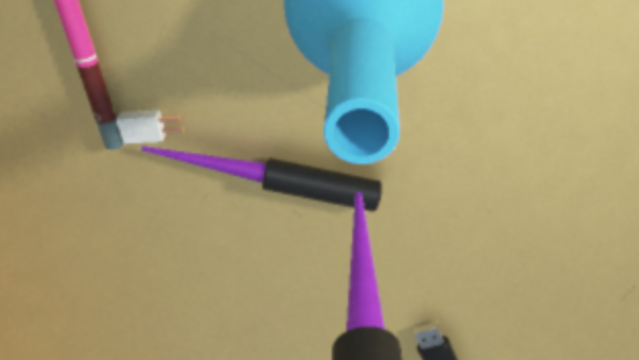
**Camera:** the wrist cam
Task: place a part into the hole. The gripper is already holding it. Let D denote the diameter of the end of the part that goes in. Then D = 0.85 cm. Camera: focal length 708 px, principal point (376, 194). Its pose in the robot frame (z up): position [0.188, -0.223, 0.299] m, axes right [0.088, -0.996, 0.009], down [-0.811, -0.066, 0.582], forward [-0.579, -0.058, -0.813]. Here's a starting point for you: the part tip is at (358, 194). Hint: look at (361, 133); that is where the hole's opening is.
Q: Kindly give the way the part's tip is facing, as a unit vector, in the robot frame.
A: [0.02, 0.05, -1.00]
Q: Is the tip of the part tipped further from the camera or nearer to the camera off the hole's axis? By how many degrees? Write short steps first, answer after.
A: If it were straight, the part would be seen about 36° from end-on
It's seen about 37° from end-on
Its back end leans 37 - 36 = 1° further from the camera, so its tip points nearer to the camera
Answer: nearer, 1°
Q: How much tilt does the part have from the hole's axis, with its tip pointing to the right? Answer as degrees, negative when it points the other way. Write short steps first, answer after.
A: Tip at (358, 194)
50 mm back along its center line: (366, 346)
If it were straight, that would be at (355, 342)
The difference has a component of 11.2 px to the right
At about 5.05 px/mm, that's 11.2 / 5.05 = 2.2 mm
Its back end leans asin(2.2 / 50) = 3° that way, so its tip points to the left
Answer: -3
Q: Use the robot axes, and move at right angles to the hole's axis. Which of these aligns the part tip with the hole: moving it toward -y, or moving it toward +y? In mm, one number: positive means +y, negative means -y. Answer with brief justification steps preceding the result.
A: Move to the right ≈ 0.5 mm, along [0.06, -1.00, 0.00]
Move further from the camera ≈ -17.6 mm, along [-1.00, -0.06, 0.00]
y: 0.5 × -1.0 + -17.6 × -0.06 = 0.6 mm
Answer: 0.6
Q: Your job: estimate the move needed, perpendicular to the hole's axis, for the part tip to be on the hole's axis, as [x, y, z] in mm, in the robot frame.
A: [17.6, 0.5, 0.0]
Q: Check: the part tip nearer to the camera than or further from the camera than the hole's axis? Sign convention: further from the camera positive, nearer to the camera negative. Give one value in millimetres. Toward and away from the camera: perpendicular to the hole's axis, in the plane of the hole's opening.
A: 17.6
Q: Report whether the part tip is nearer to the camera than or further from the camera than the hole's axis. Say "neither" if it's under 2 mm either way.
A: further
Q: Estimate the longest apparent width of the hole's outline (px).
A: 56 px
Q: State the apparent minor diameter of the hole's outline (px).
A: 48 px
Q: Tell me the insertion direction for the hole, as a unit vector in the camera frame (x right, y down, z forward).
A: [-0.01, -0.58, 0.81]
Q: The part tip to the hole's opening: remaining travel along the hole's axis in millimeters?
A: 1.1 mm
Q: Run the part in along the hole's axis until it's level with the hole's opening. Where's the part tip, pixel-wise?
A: (358, 192)
